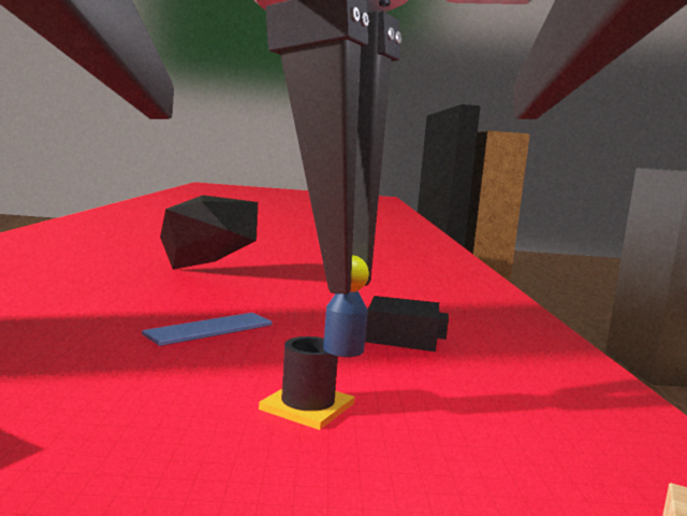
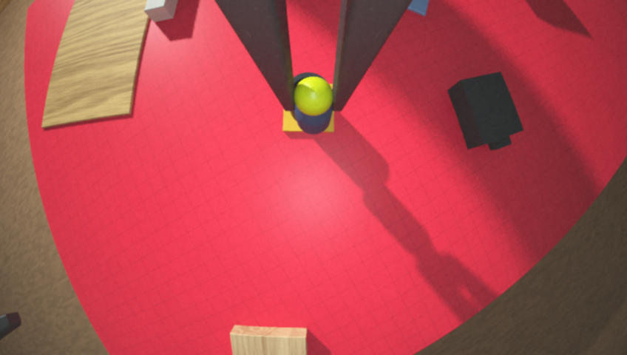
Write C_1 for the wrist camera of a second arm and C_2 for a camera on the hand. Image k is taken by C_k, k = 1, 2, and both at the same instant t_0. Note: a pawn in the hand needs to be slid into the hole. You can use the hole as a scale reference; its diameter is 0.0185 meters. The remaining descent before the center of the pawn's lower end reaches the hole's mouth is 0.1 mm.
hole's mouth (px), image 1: (311, 345)
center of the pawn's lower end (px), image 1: (343, 350)
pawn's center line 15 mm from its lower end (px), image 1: (346, 317)
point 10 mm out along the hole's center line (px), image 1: (313, 323)
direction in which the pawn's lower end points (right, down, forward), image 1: [-0.08, 0.98, 0.19]
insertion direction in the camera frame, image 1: [-0.08, 0.98, 0.19]
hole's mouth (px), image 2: (308, 92)
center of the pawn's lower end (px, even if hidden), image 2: (313, 118)
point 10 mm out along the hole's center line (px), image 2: (307, 85)
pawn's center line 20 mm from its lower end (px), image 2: (313, 106)
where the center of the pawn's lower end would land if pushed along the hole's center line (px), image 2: (313, 118)
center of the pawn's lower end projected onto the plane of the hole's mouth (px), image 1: (343, 350)
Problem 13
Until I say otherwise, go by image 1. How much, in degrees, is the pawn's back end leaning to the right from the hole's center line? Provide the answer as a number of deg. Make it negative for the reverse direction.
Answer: 0
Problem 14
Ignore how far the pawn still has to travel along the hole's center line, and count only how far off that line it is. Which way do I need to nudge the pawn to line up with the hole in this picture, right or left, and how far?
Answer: Left, 14.3 mm
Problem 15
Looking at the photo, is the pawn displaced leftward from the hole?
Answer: No
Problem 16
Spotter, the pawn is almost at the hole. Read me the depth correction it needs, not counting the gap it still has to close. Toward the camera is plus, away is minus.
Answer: -4.1 mm
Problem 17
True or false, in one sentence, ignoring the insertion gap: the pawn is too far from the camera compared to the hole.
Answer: False, it is not too far from the camera.
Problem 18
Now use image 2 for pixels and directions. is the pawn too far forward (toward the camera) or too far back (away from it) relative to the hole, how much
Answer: too far forward, 14.7 mm
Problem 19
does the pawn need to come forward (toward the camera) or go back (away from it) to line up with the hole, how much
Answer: back, 14.7 mm
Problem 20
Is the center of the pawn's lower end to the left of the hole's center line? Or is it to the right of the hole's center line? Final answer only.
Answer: right
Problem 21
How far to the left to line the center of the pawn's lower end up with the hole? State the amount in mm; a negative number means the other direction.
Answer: +2.4
